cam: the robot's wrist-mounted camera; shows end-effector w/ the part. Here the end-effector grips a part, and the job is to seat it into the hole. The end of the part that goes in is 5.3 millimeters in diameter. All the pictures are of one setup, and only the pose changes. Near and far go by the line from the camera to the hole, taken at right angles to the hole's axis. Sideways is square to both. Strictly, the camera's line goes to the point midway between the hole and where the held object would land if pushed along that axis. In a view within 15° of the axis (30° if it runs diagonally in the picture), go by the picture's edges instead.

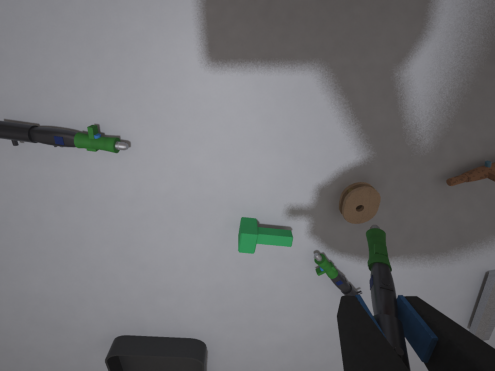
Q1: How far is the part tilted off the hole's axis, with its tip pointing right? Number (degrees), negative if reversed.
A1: 20.2
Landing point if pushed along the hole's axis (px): (353, 199)

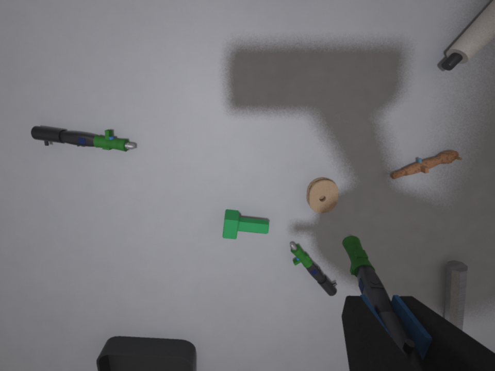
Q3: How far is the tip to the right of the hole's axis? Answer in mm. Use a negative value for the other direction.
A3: -2.3
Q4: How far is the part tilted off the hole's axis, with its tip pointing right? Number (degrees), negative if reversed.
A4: 8.9
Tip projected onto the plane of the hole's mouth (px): (317, 196)

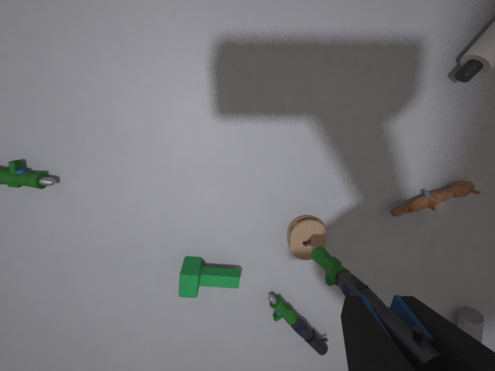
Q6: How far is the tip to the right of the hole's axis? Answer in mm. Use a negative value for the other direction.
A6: 2.0
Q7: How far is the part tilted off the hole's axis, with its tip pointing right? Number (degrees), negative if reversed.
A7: -10.8
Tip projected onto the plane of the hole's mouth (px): (307, 238)

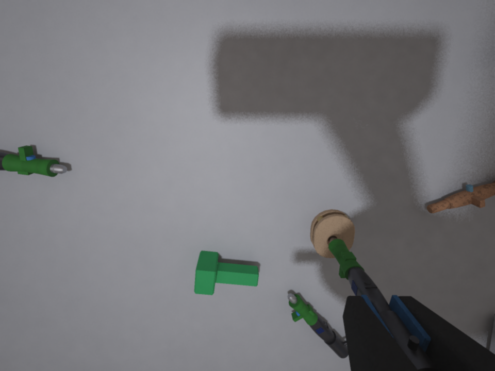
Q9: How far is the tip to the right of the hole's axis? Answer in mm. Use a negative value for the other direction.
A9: 0.0
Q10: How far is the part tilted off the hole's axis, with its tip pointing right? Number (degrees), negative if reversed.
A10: 0.0
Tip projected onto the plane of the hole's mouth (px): (332, 239)

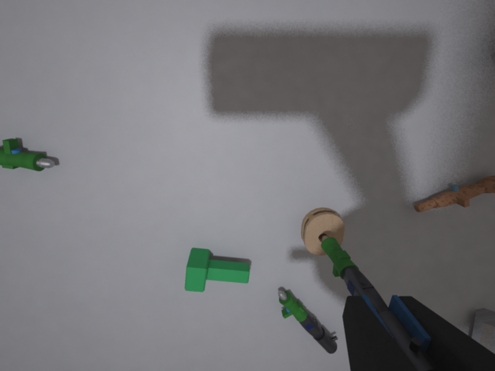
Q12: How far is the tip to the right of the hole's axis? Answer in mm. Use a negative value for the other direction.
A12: 0.8
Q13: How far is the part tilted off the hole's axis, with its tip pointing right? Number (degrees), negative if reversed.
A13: -2.2
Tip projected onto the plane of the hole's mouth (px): (323, 235)

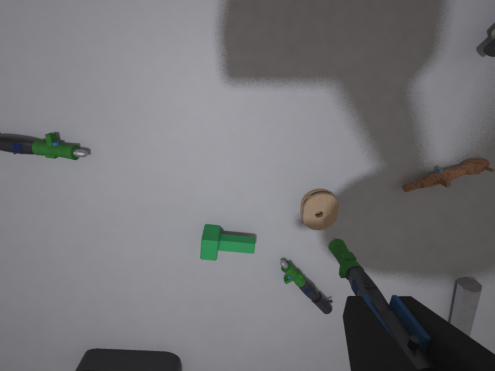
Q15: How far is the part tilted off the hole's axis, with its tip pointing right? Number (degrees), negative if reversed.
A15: -2.8
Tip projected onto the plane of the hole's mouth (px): (319, 216)

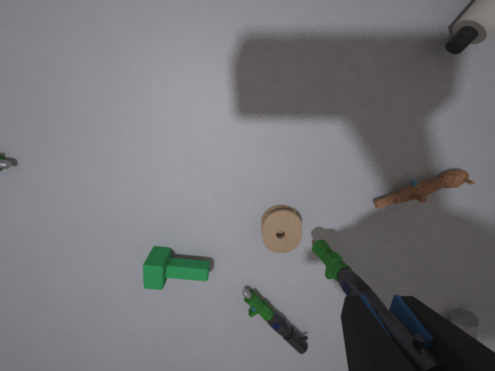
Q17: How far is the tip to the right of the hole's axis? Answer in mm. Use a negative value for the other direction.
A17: 18.7
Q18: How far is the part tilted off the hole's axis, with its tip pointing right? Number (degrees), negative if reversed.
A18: -10.4
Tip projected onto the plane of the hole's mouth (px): (312, 237)
